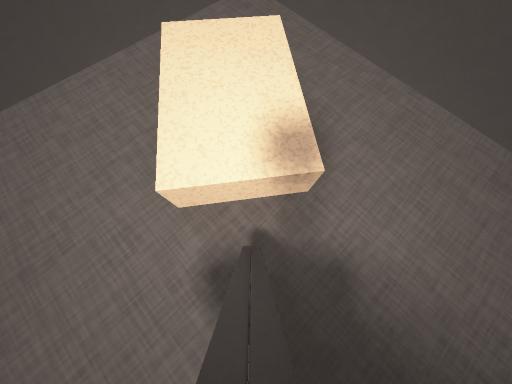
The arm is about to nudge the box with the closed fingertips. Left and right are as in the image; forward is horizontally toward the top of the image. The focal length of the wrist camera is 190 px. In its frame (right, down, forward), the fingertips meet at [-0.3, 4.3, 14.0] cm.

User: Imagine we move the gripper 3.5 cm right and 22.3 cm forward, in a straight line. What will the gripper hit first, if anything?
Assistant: The box
